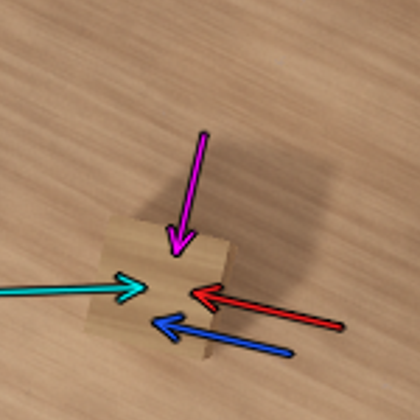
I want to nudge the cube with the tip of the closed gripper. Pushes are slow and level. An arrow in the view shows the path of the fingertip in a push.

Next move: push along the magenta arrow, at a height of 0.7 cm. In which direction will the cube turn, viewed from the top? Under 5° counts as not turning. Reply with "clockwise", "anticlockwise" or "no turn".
no turn
